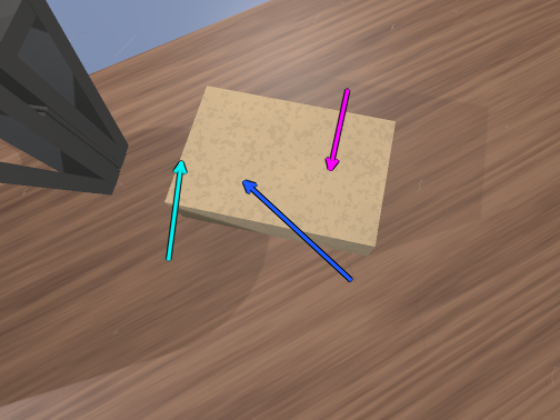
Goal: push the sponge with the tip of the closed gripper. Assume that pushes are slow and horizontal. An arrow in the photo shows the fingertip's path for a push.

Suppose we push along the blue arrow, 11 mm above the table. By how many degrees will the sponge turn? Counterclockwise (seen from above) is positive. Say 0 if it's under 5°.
-8
